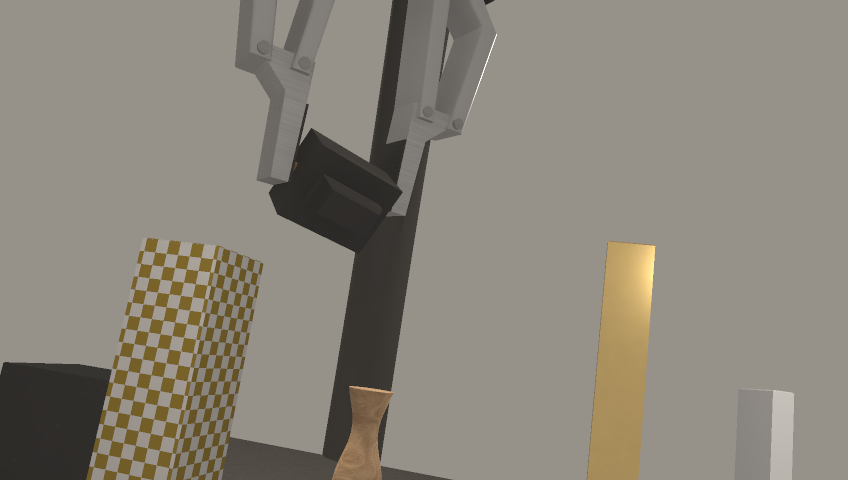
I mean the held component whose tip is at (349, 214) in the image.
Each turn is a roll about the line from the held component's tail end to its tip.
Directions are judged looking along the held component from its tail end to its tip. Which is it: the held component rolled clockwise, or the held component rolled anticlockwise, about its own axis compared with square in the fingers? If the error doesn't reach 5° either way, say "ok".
Anticlockwise
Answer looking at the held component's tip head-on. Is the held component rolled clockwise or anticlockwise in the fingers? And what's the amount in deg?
12° clockwise
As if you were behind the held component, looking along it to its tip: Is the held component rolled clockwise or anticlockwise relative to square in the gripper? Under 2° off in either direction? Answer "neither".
Anticlockwise
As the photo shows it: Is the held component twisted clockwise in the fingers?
Yes
